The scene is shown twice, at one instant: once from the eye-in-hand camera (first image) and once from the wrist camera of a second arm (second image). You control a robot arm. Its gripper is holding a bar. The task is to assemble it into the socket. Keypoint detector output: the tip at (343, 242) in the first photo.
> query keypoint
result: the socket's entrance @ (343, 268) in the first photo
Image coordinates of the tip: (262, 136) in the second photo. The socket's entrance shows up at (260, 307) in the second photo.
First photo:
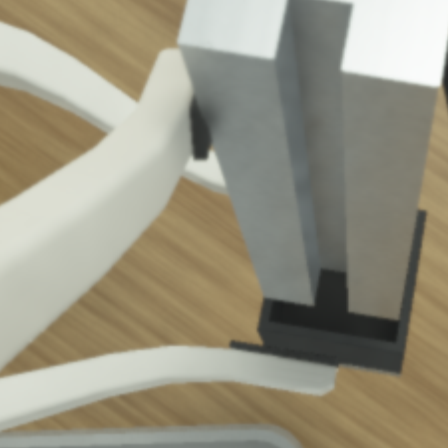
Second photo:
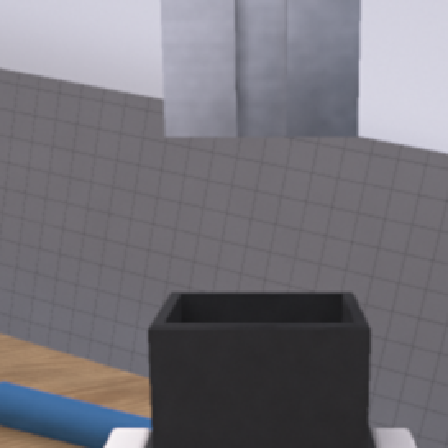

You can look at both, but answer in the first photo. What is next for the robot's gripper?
It's lined up and straight, so push it straight in.
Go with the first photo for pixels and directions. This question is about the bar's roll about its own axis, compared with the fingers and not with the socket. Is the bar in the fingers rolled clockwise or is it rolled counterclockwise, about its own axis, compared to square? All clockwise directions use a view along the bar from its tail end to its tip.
clockwise
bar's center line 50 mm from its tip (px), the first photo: (338, 132)
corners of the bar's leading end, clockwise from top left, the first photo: (289, 167), (419, 189), (398, 320), (263, 297)
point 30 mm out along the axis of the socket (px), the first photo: (340, 221)
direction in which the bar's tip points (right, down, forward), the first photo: [-0.03, 0.36, 0.93]
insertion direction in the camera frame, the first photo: [-0.02, 0.36, 0.93]
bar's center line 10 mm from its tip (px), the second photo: (262, 40)
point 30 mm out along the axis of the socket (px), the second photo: (259, 33)
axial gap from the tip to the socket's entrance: 19.2 mm
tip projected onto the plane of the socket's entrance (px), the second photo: (263, 306)
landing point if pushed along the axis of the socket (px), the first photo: (345, 270)
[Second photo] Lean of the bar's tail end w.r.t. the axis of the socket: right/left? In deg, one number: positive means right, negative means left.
0
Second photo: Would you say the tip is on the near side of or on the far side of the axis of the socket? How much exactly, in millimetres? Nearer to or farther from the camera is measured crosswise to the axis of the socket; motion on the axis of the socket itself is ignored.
far side, 0.3 mm
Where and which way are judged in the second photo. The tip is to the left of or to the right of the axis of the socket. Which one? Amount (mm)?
right, 0.3 mm
